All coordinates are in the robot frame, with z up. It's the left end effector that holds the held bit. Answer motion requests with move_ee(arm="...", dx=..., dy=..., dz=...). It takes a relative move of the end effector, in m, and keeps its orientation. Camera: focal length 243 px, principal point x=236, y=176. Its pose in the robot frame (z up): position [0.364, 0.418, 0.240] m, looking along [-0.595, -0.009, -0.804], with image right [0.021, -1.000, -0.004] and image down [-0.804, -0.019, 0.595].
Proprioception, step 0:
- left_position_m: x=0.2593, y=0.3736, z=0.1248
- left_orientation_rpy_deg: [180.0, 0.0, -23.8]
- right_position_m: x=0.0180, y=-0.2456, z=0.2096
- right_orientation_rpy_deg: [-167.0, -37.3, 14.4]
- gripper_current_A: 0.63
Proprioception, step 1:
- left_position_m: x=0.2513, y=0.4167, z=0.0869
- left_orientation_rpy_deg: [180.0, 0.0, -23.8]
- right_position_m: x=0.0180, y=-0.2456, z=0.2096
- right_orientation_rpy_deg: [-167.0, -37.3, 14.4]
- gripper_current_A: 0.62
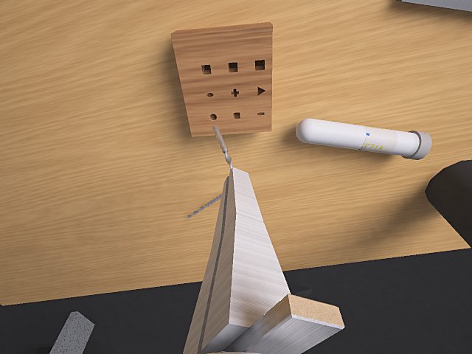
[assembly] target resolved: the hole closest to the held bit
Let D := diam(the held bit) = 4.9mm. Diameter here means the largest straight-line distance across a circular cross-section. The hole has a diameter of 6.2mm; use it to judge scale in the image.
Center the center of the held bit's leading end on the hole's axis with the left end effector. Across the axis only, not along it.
move_ee(arm="left", dx=0.0014, dy=0.0030, dz=0.0000)
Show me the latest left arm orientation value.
[180.0, 0.0, -23.8]
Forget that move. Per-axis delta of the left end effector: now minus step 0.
x=-0.0080, y=0.0431, z=-0.0379
